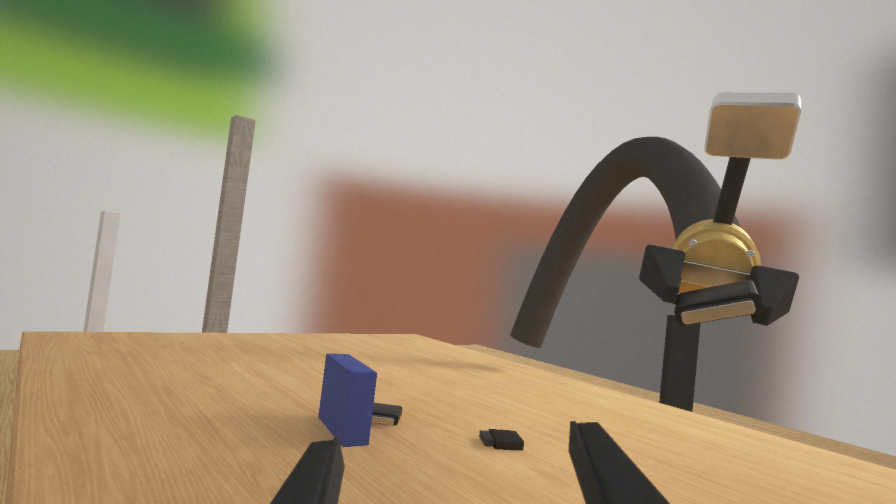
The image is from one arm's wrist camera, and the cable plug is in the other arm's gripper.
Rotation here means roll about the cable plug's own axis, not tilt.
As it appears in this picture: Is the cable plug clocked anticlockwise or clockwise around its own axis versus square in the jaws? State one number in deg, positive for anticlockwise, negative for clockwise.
27
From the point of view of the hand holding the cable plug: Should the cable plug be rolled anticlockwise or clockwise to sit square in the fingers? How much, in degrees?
27° anticlockwise
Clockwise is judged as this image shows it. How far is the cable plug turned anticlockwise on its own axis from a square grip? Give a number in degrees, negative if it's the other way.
27
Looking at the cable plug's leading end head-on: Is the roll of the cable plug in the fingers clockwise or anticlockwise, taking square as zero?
anticlockwise
